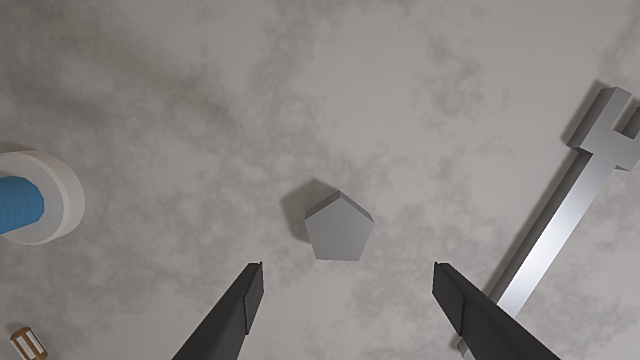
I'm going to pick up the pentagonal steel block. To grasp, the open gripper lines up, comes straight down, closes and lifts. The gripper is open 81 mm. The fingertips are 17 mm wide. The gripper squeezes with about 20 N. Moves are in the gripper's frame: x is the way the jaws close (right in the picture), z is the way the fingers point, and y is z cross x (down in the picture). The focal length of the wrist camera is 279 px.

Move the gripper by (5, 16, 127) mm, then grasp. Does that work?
Yes.

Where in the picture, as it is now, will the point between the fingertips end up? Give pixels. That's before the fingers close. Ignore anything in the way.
(341, 220)

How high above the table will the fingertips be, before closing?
16 mm

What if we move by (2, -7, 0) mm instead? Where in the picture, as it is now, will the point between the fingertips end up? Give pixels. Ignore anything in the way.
(351, 264)
